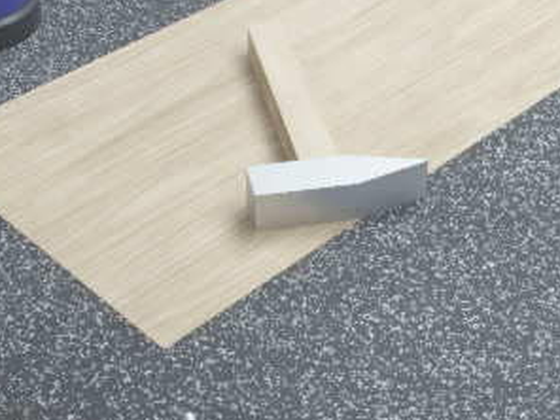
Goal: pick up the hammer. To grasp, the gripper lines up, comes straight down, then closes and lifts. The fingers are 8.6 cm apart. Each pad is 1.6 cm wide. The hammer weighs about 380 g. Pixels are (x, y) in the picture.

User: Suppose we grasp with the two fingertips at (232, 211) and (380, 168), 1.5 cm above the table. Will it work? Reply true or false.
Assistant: false
